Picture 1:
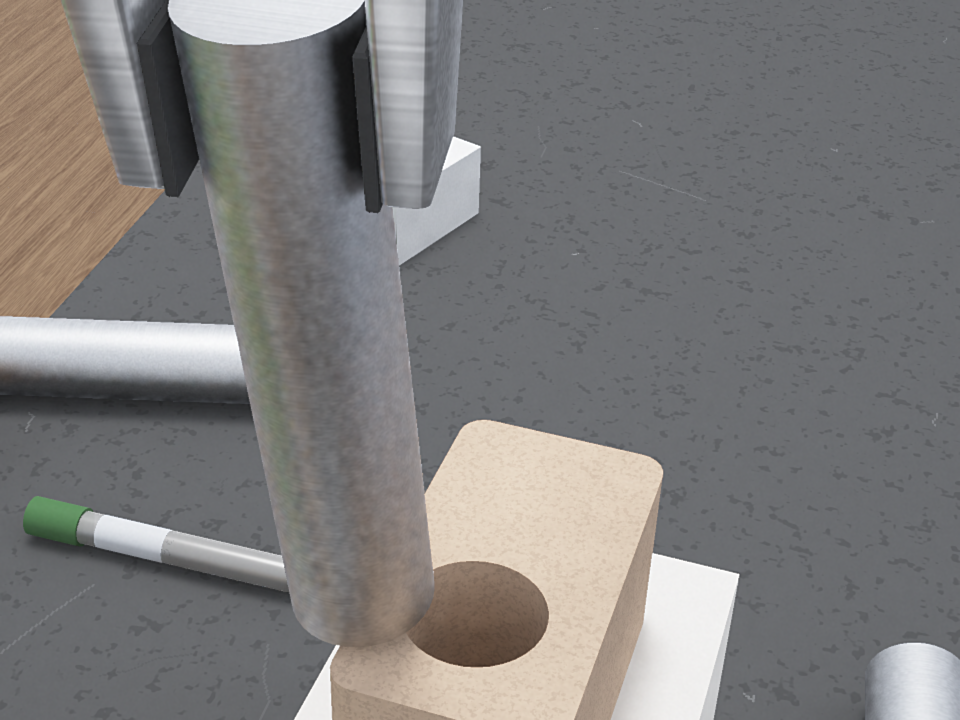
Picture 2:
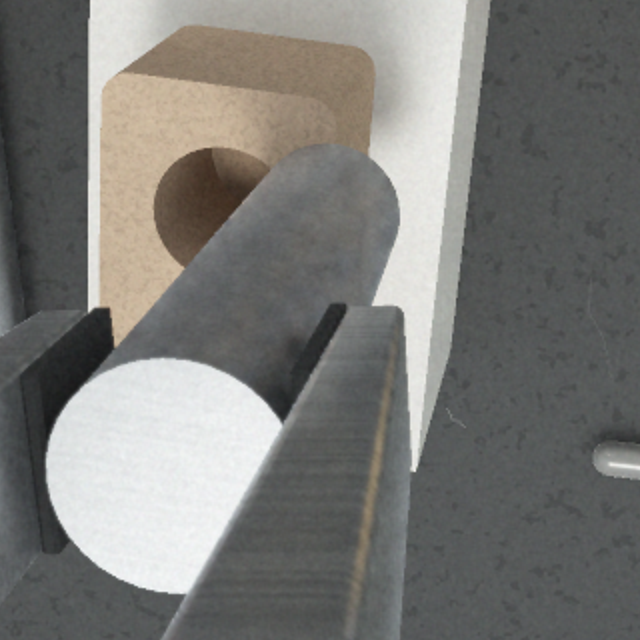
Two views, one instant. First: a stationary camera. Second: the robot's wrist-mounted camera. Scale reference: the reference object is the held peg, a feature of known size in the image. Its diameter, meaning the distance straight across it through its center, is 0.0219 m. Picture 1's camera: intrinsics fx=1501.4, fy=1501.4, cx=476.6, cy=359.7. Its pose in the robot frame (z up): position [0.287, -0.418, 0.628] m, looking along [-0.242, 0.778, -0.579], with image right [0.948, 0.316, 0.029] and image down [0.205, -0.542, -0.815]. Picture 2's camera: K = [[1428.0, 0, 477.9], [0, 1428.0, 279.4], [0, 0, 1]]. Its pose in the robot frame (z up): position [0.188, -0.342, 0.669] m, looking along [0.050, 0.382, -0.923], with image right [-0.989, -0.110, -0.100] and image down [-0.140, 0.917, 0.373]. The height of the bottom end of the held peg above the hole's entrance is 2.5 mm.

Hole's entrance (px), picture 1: (474, 612)
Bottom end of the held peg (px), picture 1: (363, 590)
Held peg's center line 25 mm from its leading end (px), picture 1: (344, 473)
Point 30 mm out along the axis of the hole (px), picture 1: (480, 459)
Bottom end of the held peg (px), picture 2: (328, 214)
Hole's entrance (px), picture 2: (224, 217)
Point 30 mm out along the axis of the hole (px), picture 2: (166, 290)
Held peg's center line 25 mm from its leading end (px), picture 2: (303, 256)
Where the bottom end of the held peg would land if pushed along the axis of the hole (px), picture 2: (331, 208)
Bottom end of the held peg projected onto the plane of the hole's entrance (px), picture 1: (363, 602)

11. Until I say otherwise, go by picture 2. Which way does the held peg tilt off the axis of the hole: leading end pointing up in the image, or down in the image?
Down

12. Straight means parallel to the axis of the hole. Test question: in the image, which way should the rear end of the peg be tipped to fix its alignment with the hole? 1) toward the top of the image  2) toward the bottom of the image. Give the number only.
2

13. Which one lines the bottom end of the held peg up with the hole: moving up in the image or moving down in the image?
Down

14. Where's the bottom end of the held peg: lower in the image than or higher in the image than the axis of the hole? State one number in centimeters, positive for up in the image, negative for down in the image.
0.20

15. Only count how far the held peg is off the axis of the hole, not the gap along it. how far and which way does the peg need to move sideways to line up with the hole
17.0 mm left

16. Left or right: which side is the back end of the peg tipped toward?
Right

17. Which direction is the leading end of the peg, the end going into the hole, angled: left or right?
left

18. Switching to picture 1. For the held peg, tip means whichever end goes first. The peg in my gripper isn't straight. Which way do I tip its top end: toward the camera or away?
Away from the camera.
